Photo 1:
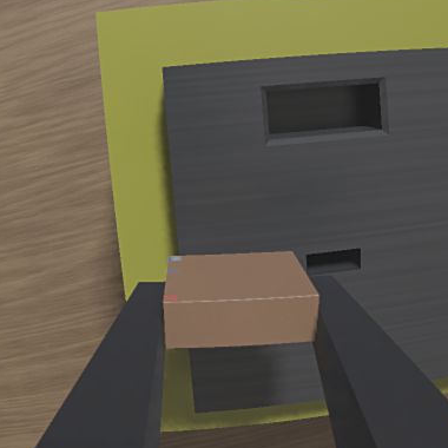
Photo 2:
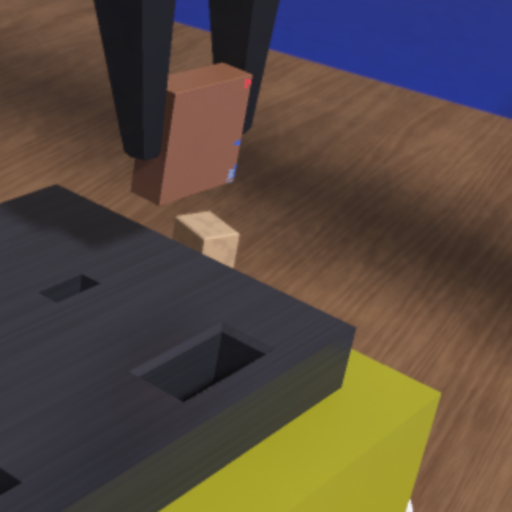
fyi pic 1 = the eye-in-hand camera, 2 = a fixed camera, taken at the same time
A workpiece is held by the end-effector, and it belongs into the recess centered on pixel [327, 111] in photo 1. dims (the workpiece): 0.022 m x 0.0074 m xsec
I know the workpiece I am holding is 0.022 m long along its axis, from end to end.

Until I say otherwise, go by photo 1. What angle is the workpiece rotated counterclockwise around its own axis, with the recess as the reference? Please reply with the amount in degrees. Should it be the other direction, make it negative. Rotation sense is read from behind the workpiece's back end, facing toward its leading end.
-3
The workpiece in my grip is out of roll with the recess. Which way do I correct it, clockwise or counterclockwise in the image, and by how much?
Counterclockwise, by 3°.
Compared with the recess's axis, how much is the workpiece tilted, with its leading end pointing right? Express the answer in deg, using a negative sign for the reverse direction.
0
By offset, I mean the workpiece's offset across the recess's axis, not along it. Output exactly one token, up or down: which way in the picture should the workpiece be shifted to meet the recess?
up
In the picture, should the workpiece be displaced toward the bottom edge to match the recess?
No
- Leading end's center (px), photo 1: (231, 273)
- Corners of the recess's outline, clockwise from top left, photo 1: (266, 91), (380, 83), (383, 130), (270, 140)
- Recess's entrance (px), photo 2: (204, 359)
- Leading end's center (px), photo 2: (183, 186)
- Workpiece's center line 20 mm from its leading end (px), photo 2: (198, 87)
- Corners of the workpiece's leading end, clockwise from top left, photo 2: (130, 191), (205, 168), (233, 181), (158, 206)
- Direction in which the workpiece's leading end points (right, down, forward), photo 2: [-0.13, 0.86, 0.50]
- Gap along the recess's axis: 17 mm
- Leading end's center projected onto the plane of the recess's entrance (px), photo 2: (170, 265)
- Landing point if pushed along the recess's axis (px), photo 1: (225, 246)
